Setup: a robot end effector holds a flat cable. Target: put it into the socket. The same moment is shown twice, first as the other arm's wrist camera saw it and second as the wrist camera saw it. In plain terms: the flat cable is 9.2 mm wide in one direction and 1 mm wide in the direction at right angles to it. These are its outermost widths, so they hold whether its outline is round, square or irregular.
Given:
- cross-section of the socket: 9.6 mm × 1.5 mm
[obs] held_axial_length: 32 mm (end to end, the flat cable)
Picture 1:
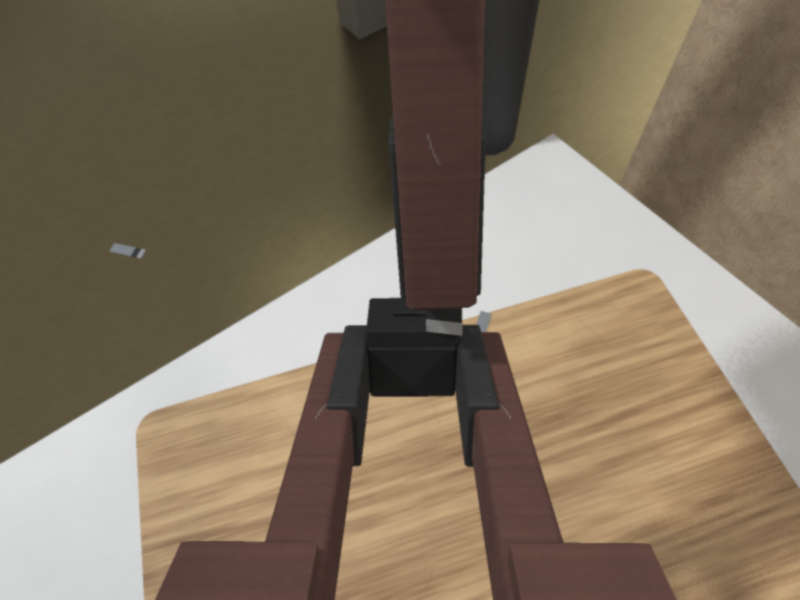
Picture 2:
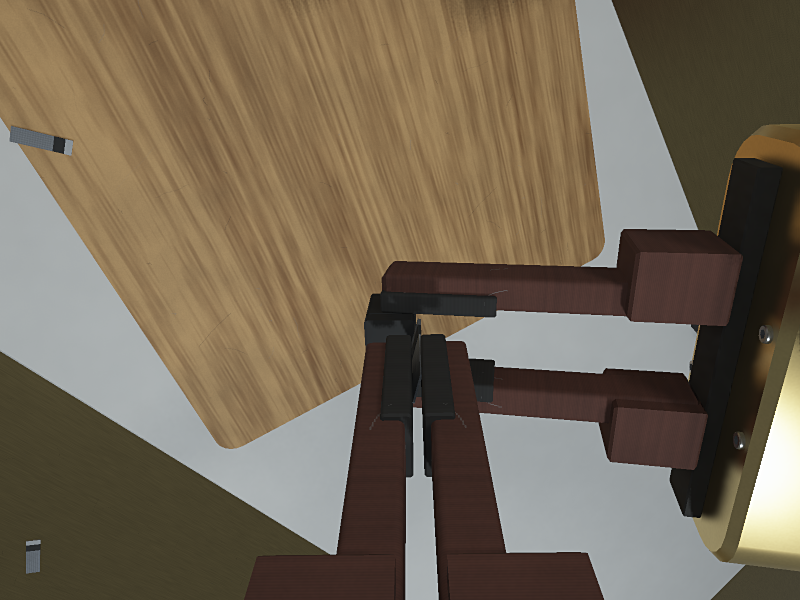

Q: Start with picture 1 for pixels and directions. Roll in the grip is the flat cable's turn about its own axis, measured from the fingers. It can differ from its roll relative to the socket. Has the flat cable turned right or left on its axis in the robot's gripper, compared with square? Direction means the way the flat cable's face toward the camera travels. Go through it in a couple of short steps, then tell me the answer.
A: Across its tip, its midline runs from [426, 330] to [462, 334]
Square in the fingers, that would run from [426, 332] to [462, 331]
So it's rolled about 14° left
=> Left
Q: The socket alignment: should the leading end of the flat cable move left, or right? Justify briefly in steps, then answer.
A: Tip at [444, 332], socket at [412, 314]
Gap along the axis ≈ 0.3 mm
Pushed straight in, it lands at [444, 333]
Its miss has a component of 32.5 px right
Scale that way ≈ 3.78 px/mm
Offset = 32.5 / 3.78 = 8.6 mm
=> Left
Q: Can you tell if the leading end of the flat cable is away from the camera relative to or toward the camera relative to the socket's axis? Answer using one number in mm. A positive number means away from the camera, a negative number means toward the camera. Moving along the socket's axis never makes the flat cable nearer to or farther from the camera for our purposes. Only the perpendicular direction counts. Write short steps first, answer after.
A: Picture 1: tip at [444, 332], socket at [412, 314]
Picture 2: tip at [415, 331], socket at [390, 354]
Let g be the gap along the axis, d the offset away from picture 1's camera, and s the offset to the right in picture 1
s ≈ 8.6 mm
In picture 1 it looks -4.7 mm out along the axis: 0.81 g + 0.59 d - 0.02 s = -4.7
In picture 2 it looks 7.1 mm across the axis (right is positive): -0.99 d - 0.11 s = 7.1
Solving: g = 0.3 mm, d = -8.1 mm
=> -8.1
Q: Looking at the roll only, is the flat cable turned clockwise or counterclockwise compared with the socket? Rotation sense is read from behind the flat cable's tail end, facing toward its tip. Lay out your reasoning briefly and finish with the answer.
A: Across its tip, its midline runs from [426, 330] to [462, 334]
Matched to the socket, that would run from [426, 332] to [462, 331]
So it's rolled about 14° clockwise
=> Clockwise
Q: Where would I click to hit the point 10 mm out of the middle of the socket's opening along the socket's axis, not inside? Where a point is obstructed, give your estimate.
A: [411, 283]
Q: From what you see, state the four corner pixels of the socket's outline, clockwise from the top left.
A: [394, 312], [429, 312], [429, 315], [394, 315]
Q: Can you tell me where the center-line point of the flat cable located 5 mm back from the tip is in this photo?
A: [444, 316]
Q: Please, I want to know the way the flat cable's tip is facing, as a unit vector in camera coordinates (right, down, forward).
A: [0.06, 0.81, 0.59]
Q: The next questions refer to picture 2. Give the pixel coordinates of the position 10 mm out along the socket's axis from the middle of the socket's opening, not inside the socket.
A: [388, 369]
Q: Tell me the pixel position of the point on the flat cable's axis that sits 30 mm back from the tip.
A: [417, 385]
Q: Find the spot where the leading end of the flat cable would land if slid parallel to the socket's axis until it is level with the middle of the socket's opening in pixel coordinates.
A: [415, 331]
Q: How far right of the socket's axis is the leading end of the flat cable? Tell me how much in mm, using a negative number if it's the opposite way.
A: 7.6
